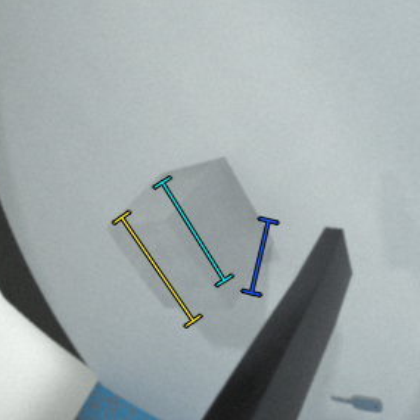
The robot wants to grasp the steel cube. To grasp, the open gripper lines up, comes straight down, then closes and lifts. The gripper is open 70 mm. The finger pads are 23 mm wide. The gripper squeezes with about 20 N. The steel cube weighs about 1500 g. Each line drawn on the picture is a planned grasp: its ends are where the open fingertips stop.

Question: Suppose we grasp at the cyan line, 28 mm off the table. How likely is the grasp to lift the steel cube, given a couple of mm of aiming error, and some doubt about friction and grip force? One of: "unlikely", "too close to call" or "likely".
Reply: likely
